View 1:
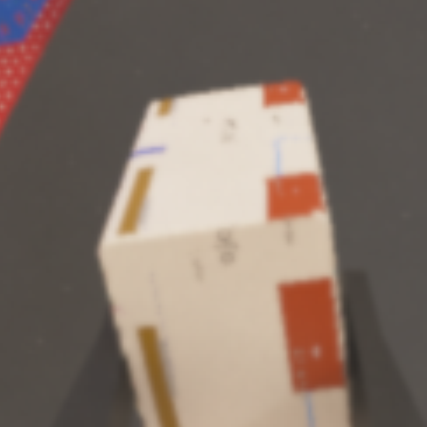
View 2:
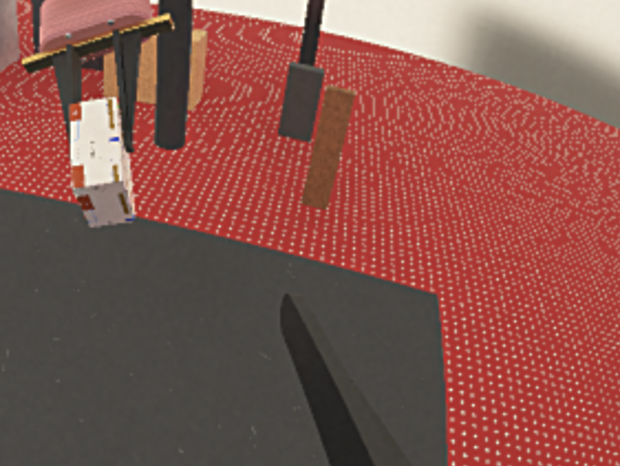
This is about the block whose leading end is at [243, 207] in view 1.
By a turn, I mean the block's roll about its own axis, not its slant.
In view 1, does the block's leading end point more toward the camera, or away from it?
away
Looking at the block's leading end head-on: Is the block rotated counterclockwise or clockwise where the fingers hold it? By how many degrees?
clockwise, 9 degrees
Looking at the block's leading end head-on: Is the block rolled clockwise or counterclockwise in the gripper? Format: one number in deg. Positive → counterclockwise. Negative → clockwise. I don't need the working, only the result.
-9
